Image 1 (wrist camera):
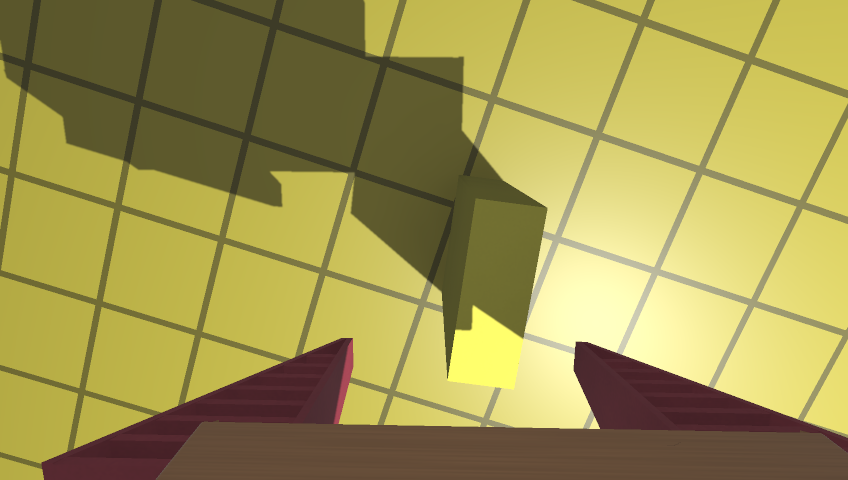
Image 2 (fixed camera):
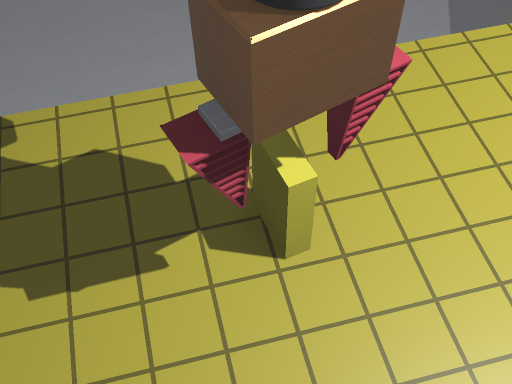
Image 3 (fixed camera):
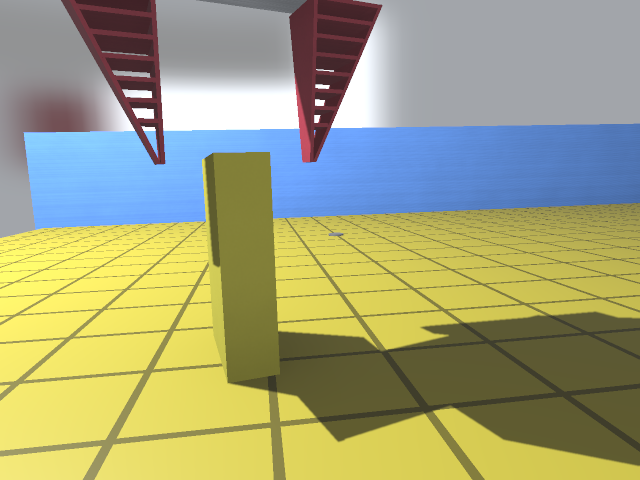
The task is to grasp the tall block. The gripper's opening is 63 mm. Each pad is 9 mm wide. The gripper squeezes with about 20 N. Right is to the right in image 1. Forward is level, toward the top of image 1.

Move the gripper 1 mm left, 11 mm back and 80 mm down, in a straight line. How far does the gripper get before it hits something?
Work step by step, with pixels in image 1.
Path of the gripper's tip: [463, 354] to [450, 298]
Height above the table: 79 mm to -2 mm
After 68 mm, the body of the gripper hits the tall block at [447, 380].
Answer: About 68 mm

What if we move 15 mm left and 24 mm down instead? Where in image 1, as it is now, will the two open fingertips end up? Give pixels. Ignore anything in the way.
[319, 321] and [508, 324]

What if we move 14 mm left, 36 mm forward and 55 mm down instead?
[337, 200] and [503, 202]
